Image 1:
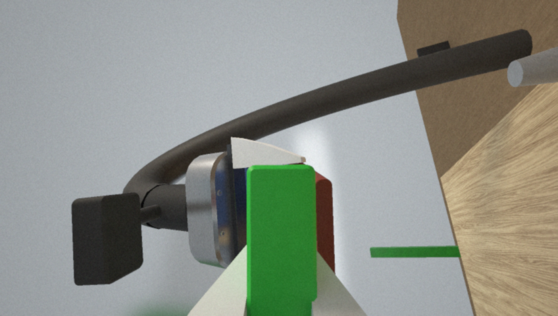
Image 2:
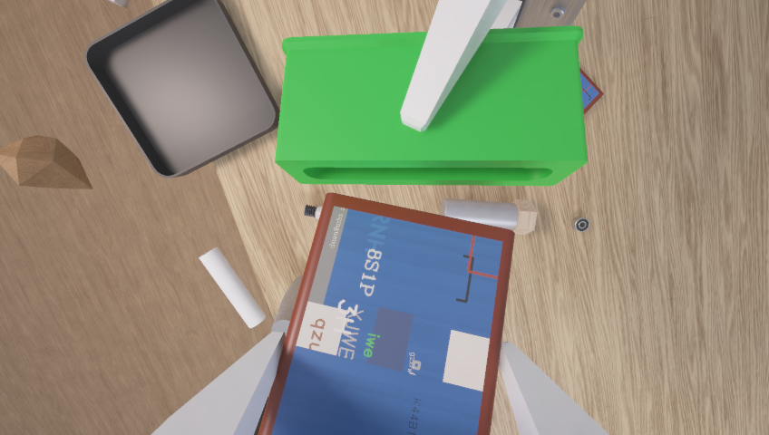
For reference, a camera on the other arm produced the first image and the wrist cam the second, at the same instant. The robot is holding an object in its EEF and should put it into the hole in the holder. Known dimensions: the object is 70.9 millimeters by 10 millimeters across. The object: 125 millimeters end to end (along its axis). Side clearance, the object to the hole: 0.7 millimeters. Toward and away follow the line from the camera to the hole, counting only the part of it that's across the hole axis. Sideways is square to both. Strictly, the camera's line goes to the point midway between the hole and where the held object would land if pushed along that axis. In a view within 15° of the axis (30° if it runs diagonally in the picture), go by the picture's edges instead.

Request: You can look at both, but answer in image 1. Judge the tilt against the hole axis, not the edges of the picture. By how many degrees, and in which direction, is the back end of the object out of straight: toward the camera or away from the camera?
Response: 11°, toward the camera
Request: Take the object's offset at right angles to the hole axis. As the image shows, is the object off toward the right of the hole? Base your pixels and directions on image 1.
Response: Yes
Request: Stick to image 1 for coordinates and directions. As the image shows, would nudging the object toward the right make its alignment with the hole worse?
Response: Yes
